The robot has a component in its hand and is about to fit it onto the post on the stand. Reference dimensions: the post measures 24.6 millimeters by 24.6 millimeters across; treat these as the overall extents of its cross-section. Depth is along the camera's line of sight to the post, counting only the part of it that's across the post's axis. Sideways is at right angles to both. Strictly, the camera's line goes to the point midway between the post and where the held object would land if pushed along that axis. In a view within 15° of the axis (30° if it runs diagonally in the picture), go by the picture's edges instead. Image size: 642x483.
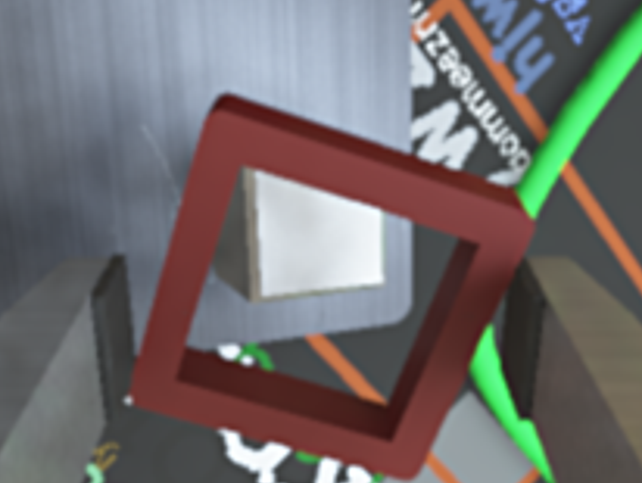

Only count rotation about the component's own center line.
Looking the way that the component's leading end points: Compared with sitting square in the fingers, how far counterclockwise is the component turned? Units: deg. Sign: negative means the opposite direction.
-18.6
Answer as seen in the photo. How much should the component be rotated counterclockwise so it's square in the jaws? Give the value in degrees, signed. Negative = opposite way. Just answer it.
18.6
